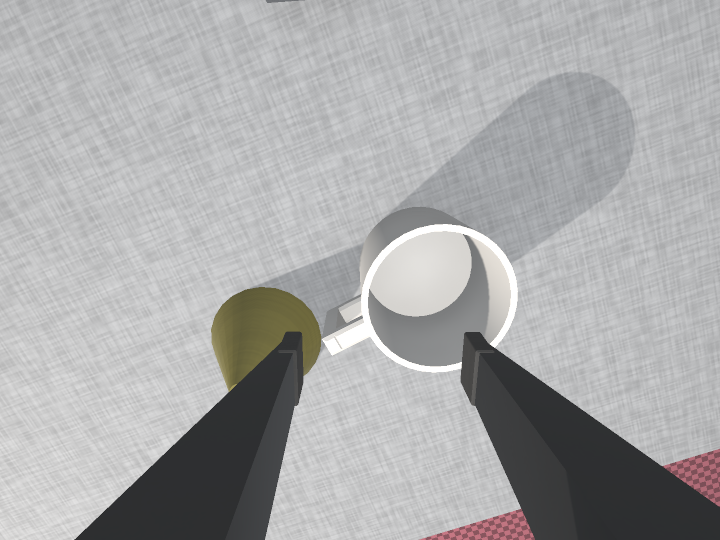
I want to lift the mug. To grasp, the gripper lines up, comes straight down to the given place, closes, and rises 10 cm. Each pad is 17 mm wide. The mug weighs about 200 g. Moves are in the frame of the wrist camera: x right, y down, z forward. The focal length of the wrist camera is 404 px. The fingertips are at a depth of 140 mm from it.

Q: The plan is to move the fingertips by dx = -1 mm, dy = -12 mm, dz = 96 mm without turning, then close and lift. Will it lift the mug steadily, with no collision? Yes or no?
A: Yes

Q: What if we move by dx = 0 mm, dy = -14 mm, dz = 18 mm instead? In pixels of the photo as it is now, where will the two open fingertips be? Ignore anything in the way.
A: (309, 310) and (450, 310)

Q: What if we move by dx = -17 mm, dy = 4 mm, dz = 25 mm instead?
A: (269, 353) and (404, 353)
